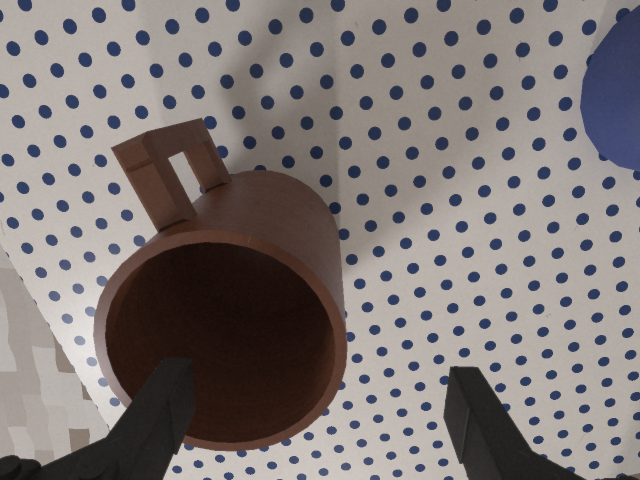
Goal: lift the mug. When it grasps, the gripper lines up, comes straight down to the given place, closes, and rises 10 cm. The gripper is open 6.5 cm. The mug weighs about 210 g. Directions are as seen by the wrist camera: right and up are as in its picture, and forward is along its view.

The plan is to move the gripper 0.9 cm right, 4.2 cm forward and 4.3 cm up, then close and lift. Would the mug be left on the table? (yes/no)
yes

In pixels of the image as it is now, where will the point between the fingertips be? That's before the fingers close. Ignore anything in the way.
[346, 224]
